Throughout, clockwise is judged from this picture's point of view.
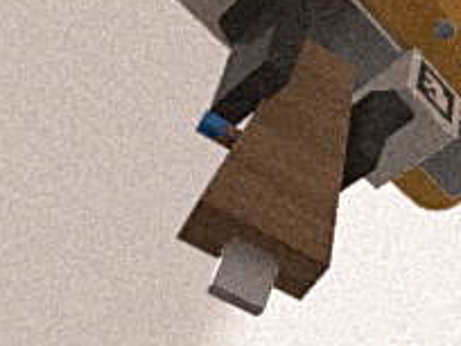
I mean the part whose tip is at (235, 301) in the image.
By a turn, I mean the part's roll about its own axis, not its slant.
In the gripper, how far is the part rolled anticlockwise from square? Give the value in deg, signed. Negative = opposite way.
15
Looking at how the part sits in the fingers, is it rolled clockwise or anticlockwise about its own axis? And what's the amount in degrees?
anticlockwise, 15°
